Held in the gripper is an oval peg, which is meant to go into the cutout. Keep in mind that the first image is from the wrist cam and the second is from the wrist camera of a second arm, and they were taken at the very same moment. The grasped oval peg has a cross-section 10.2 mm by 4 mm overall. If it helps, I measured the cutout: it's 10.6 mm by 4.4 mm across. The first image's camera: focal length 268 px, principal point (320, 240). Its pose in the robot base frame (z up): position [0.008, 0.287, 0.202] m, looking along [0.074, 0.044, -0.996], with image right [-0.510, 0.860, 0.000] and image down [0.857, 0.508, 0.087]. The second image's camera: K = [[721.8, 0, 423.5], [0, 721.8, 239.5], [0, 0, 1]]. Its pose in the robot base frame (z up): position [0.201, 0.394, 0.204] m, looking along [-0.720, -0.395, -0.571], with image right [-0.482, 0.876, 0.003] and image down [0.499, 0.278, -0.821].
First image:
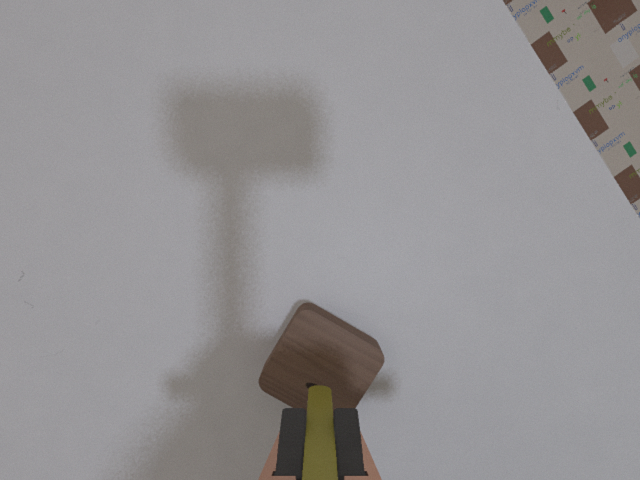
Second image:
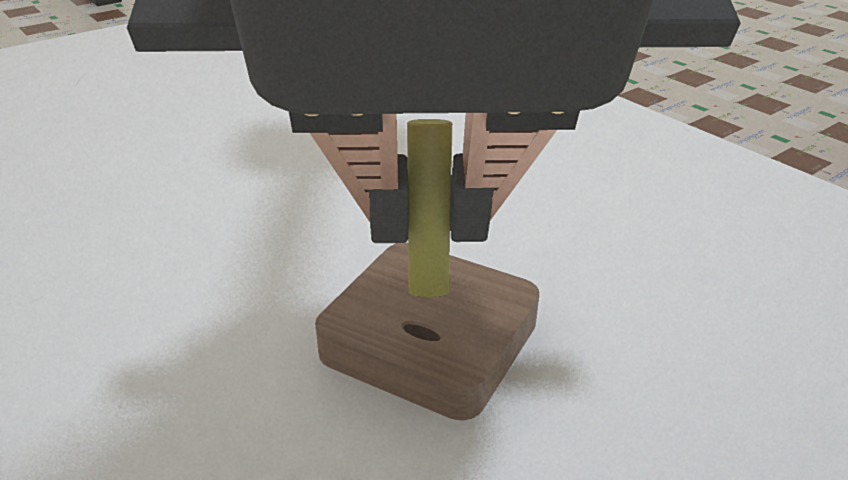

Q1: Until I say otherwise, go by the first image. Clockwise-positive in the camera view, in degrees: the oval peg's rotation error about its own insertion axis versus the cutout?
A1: -28°
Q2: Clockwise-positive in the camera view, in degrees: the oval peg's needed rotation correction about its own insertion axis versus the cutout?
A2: 28°
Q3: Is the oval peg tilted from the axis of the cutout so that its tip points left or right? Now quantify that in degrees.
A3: 0°
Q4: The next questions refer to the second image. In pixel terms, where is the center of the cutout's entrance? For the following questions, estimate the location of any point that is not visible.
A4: (421, 330)
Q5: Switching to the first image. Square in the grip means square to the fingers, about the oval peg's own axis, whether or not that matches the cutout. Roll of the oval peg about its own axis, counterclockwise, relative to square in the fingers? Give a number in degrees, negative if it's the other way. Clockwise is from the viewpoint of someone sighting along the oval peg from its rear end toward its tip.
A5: -3
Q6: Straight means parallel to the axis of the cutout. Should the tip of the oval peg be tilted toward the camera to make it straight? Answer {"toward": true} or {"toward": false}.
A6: {"toward": true}
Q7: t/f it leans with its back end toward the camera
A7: true
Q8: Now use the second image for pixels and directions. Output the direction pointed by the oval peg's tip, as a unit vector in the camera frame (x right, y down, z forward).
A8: [0.00, 0.86, 0.52]
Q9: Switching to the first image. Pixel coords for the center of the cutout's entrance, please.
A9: (315, 390)
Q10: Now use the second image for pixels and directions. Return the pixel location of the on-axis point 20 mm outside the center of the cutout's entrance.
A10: (421, 268)
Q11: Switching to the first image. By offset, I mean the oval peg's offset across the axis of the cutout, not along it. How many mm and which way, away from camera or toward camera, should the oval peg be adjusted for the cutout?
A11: 5.6 mm away from the camera.
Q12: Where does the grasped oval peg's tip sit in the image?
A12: (319, 389)
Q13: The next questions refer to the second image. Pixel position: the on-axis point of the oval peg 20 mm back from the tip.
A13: (429, 225)
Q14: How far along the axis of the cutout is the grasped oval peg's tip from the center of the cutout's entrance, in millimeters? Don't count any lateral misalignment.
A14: 7.6 mm
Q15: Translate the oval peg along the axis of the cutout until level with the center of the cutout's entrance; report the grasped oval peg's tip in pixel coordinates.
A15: (428, 316)
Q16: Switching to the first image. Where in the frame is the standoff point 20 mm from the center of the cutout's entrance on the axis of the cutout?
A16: (315, 421)
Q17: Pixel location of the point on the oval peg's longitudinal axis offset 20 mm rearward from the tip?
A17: (319, 420)
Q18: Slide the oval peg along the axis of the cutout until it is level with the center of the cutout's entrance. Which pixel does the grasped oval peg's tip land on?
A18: (319, 378)
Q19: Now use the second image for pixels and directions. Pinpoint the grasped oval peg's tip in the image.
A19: (428, 293)
